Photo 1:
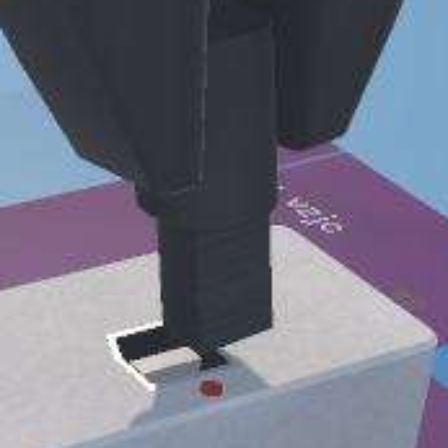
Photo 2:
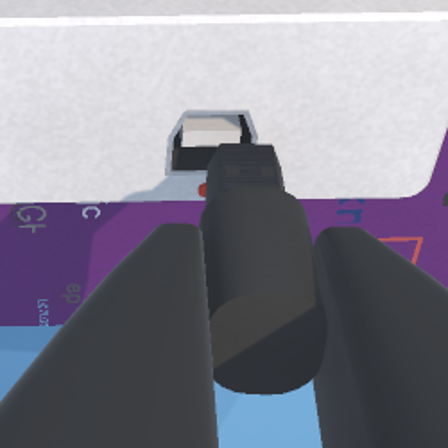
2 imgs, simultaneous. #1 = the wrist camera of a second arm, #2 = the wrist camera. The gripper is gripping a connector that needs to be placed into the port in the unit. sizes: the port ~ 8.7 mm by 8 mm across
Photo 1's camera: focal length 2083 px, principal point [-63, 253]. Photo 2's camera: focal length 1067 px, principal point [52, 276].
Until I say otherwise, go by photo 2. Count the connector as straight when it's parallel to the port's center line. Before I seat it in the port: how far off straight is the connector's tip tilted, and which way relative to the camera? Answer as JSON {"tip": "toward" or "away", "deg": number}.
{"tip": "away", "deg": 10.0}
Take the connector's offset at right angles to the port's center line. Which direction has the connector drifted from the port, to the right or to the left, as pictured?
It has drifted to the right.
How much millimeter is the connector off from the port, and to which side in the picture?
2.8 mm to the right
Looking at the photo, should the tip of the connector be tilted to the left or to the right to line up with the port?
To the left.
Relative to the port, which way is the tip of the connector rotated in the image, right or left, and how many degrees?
Right, 2.2 degrees
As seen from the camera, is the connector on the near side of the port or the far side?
far
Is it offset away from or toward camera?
Away
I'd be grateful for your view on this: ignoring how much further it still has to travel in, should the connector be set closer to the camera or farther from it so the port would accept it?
closer
